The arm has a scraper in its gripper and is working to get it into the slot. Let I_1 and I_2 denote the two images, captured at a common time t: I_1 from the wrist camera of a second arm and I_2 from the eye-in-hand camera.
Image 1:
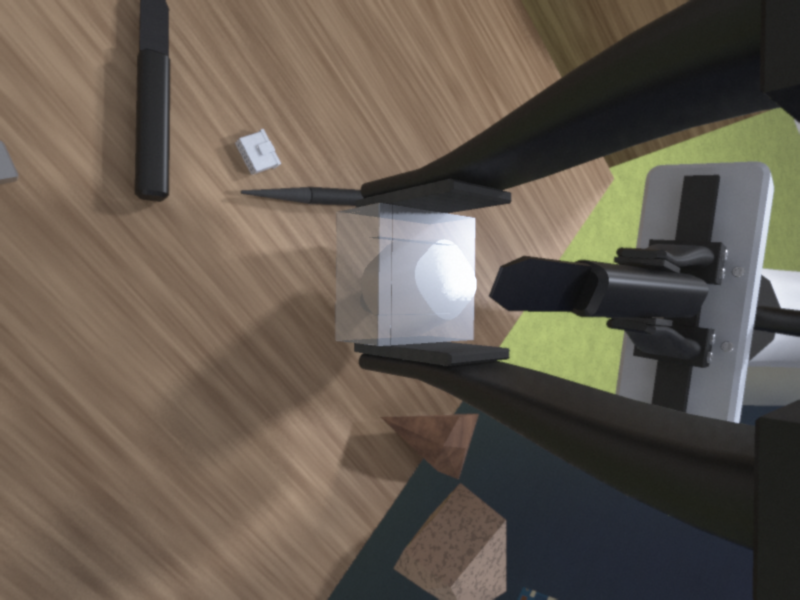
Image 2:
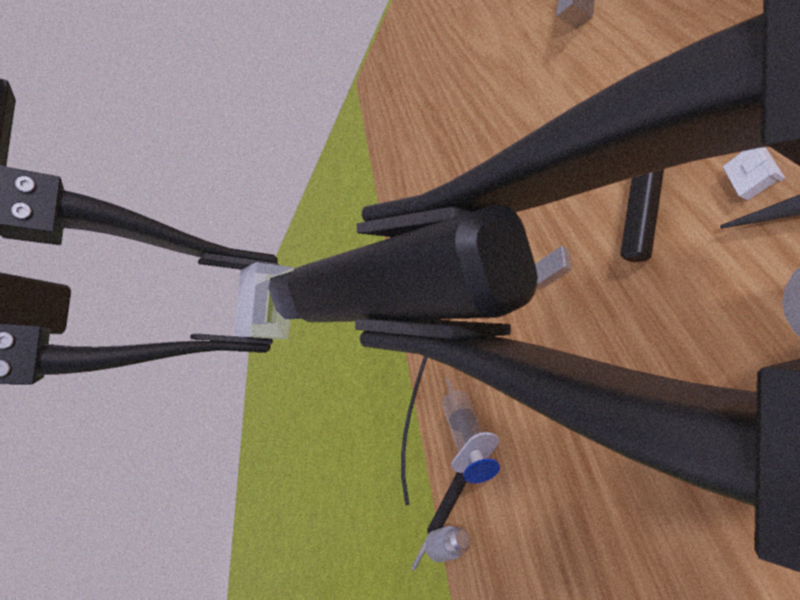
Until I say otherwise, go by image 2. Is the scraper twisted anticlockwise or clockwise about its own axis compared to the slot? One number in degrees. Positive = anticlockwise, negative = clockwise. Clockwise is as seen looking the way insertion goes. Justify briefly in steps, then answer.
Across its leading end, its midline runs from (269, 287) to (277, 310)
Matched to the slot, that would run from (274, 287) to (272, 310)
So it's rolled about 25° anticlockwise
Answer: +25
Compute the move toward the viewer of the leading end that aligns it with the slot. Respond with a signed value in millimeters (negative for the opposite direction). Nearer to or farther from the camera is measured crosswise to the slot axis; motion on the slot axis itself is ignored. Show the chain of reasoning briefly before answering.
Image 2: leading end at (273, 298), slot at (273, 301)
Image 1: leading end at (495, 282), slot at (451, 279)
Let g be the gap along the axis, d the offset away from image 2's camera, and s the offset downward in image 2
s ≈ -0.7 mm
In image 2 it looks 0.3 mm out along the axis: 0.28 g + 0.96 d + 0.01 s = 0.3
In image 1 it looks 10.2 mm out along the axis: 0.69 g - 0.69 d - 0.2 s = 10.2
Solving: g = 11.5 mm, d = -3.0 mm
Answer: -3.0
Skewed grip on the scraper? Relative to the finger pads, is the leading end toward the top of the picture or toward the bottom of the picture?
down
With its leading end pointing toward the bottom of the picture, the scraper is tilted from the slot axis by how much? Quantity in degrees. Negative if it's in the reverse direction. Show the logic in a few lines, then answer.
Leading end at (273, 298)
50 mm back along its center line: (330, 289)
If it were straight, that would be at (329, 285)
The difference has a component of 3.9 px toward the bottom of the picture
At about 4.02 px/mm, that's 3.9 / 4.02 = 1.0 mm
Its tail end leans asin(1.0 / 50) = 1° that way, so its leading end points toward the top of the picture
Answer: -1
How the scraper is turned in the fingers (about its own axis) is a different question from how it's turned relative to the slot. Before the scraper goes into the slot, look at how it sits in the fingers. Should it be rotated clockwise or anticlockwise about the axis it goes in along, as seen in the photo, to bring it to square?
It should be rotated clockwise.
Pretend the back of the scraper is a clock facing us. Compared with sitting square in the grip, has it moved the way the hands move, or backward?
It has moved backward, 20°.
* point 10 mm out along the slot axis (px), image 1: (481, 280)
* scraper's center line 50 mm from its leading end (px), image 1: (601, 289)
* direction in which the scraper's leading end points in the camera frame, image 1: [-0.75, -0.02, -0.66]
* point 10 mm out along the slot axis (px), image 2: (281, 299)
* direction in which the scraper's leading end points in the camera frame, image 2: [-0.49, 0.05, 0.87]
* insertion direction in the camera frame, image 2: [-0.49, 0.06, 0.87]
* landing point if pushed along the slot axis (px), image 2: (264, 301)
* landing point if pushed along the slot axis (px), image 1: (461, 280)
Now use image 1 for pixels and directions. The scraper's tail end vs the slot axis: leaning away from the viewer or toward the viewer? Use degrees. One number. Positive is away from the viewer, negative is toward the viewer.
+1
